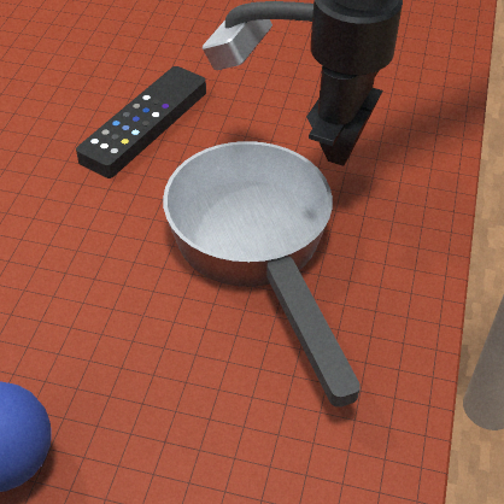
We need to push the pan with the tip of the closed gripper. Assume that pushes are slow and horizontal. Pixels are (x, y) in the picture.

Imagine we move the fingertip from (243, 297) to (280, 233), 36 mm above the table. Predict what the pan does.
It slides, and turns counterclockwise by about 20° (seen from above).
